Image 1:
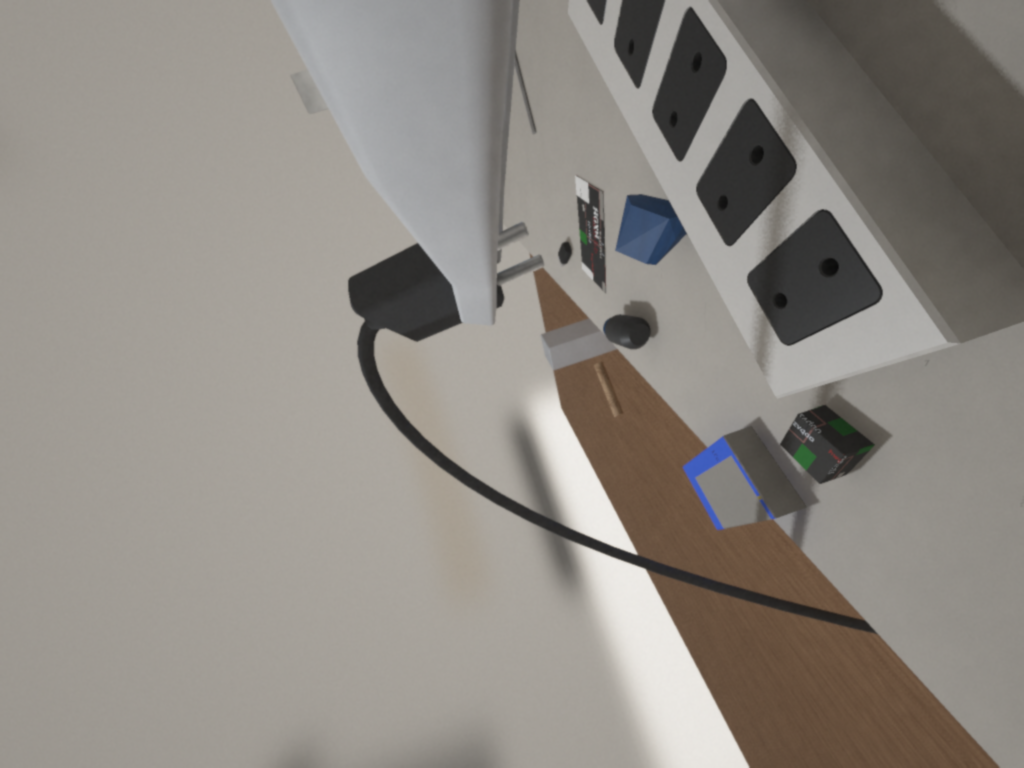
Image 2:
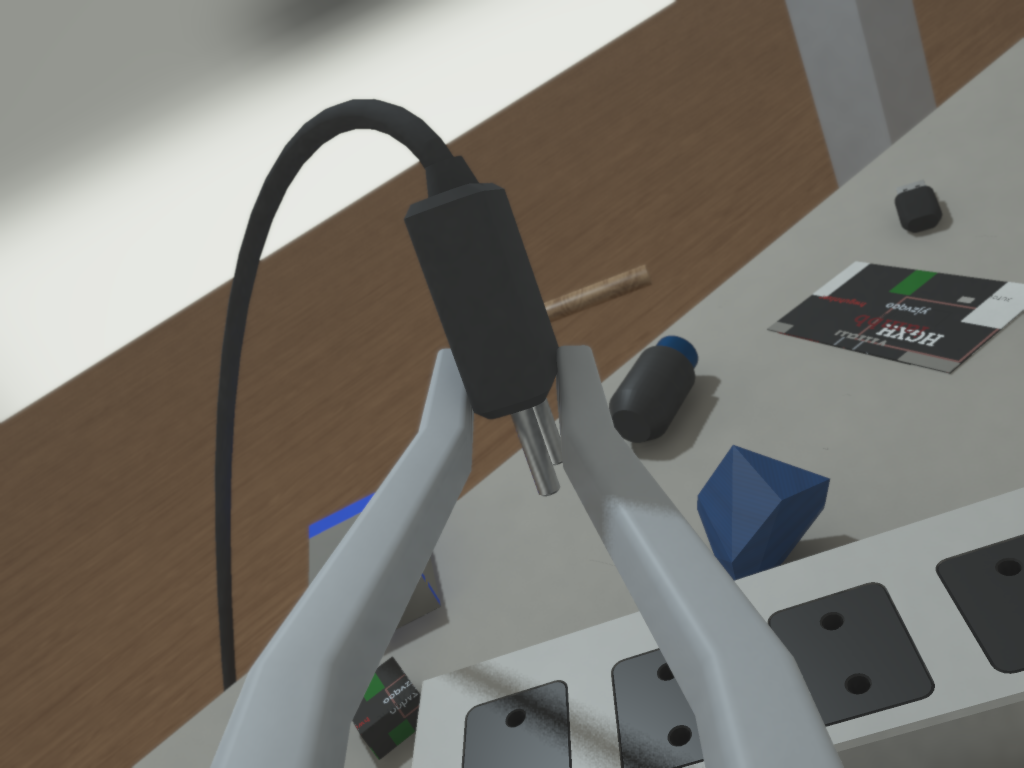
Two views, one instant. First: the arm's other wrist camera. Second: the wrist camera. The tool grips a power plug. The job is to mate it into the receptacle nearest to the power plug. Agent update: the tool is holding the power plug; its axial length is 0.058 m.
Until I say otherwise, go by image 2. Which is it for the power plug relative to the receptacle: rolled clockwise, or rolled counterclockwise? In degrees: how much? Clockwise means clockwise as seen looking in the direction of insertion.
0°

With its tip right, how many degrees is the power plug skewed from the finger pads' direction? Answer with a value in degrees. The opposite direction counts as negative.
18

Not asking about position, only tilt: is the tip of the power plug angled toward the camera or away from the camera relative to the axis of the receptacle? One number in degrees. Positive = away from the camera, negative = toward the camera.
-16

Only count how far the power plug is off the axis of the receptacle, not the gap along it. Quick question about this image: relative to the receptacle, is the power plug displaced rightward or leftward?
It's displaced leftward.

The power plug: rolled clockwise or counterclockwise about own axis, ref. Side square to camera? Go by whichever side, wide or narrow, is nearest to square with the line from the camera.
clockwise

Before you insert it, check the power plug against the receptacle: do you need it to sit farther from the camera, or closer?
Farther

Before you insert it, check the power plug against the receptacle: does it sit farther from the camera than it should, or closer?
Closer
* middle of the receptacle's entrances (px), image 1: (737, 180)
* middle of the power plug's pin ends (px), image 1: (535, 245)
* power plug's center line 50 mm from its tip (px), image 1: (402, 306)
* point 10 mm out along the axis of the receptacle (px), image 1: (709, 190)
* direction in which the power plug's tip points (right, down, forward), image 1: [0.91, -0.32, -0.27]
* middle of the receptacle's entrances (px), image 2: (673, 702)
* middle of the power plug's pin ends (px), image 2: (554, 476)
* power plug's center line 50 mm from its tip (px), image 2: (468, 233)
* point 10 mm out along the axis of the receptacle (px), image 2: (658, 673)
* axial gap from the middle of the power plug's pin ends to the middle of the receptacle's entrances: 69.2 mm
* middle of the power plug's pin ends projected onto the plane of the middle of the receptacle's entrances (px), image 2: (671, 707)
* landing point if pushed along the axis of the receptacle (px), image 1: (740, 179)

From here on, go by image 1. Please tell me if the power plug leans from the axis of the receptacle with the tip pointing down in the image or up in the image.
up

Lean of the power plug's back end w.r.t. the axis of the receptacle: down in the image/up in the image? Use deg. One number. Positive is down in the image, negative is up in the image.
6
